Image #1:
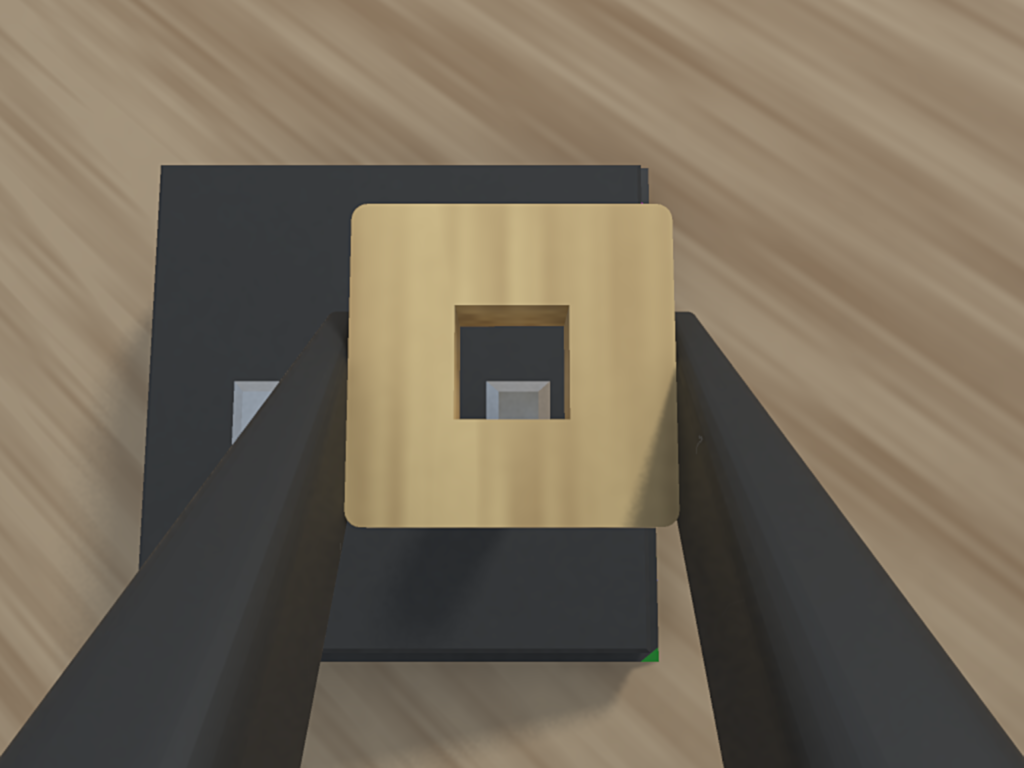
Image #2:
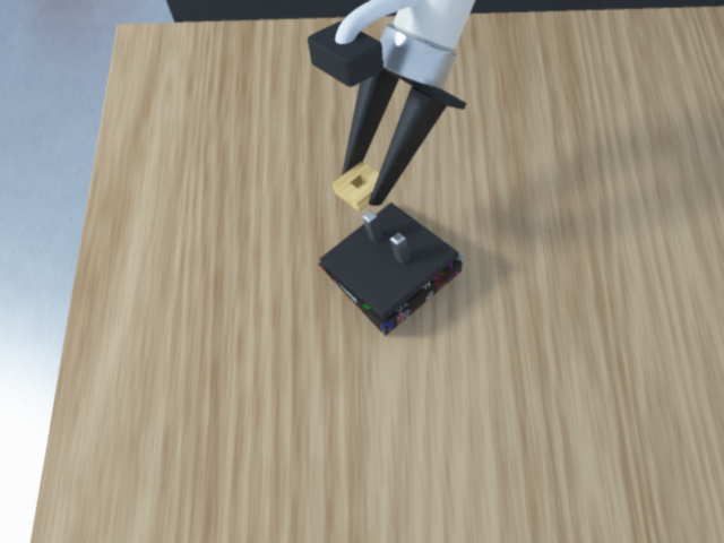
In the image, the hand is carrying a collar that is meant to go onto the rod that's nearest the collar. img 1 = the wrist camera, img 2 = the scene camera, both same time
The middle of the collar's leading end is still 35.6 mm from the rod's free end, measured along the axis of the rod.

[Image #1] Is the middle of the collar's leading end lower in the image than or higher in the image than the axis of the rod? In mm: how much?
0 mm

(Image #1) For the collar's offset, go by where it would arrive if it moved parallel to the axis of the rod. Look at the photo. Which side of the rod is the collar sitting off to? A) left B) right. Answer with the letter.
A

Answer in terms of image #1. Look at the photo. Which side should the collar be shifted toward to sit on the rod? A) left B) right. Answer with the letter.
B

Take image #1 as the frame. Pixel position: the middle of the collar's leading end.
[512, 377]

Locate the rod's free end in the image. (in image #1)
[518, 411]

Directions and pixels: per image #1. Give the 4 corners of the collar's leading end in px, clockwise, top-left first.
[367, 234], [657, 234], [663, 527], [360, 527]

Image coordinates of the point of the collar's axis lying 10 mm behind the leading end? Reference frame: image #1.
[511, 364]

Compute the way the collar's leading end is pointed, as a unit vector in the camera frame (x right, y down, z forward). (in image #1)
[0.00, 0.15, 0.99]

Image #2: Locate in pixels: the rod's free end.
[369, 215]

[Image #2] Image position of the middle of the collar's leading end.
[362, 190]

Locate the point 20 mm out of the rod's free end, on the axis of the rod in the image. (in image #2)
[365, 201]

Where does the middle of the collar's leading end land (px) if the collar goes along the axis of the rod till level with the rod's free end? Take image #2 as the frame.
[370, 215]

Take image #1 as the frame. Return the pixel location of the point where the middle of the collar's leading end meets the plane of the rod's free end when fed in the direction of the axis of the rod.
[512, 411]

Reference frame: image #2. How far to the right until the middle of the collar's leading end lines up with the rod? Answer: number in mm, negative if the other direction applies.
-1

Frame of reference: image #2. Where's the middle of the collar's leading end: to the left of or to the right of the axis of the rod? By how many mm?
right, 1 mm
